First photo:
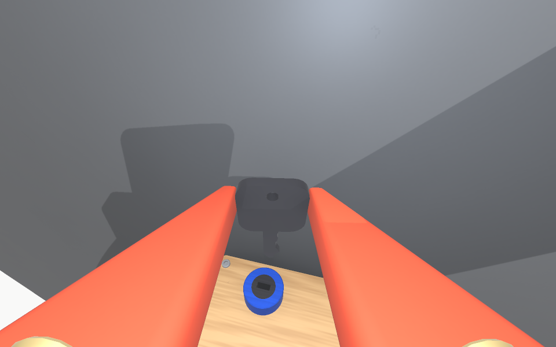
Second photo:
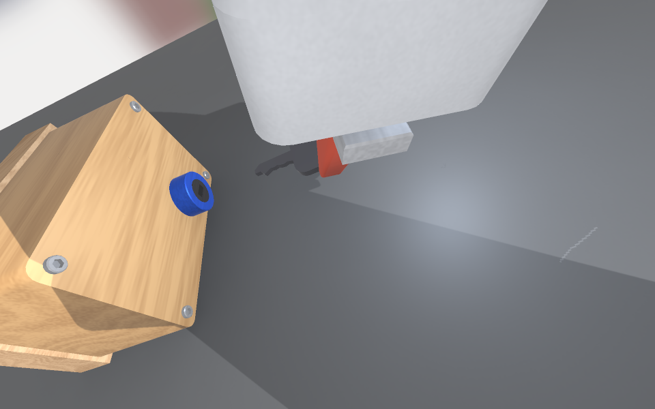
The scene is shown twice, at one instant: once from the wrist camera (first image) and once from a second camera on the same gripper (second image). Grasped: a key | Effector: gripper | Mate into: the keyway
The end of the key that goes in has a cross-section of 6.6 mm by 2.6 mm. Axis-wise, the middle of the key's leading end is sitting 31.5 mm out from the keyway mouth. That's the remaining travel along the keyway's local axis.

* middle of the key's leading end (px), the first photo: (271, 254)
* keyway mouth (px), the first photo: (263, 286)
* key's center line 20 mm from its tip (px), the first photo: (271, 227)
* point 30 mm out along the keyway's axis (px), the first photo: (262, 254)
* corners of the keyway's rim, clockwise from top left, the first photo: (257, 281), (270, 285), (269, 290), (256, 287)
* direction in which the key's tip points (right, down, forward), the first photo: [-0.03, 0.75, 0.66]
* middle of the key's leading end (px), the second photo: (256, 173)
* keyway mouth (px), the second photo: (200, 190)
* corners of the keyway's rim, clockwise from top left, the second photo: (199, 184), (203, 187), (202, 197), (197, 193)
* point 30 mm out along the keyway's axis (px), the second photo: (253, 168)
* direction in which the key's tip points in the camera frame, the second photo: [-0.92, 0.36, 0.17]
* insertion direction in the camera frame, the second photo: [-0.93, 0.35, 0.13]
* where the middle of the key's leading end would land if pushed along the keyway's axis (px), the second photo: (200, 196)
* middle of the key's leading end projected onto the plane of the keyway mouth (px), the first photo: (270, 287)

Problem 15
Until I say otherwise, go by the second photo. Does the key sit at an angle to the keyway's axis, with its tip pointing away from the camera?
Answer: yes

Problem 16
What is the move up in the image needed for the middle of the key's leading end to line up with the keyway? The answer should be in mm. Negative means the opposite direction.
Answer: 2.5

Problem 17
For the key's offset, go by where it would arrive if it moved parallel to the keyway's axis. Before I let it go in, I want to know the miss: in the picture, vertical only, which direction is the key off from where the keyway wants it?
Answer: Down

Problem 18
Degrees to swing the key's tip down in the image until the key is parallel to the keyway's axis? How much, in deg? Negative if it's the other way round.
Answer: -1

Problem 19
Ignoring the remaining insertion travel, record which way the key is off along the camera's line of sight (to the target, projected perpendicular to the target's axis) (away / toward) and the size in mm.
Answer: Toward, 3.1 mm

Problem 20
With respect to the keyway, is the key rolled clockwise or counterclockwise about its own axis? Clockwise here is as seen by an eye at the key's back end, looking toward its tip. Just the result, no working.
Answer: counterclockwise
